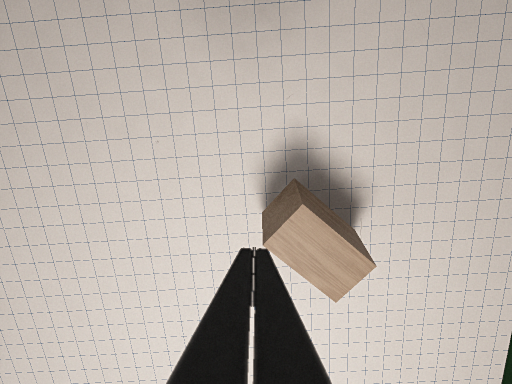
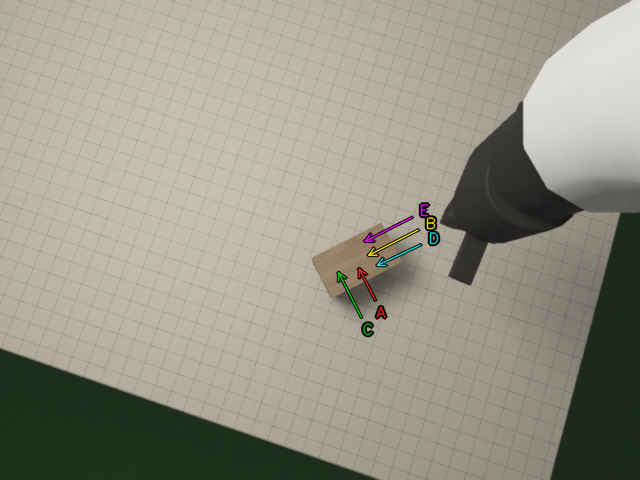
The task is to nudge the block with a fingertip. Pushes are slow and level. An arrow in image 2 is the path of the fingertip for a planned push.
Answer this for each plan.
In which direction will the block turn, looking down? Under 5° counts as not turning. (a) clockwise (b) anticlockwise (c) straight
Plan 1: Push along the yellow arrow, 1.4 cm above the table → c
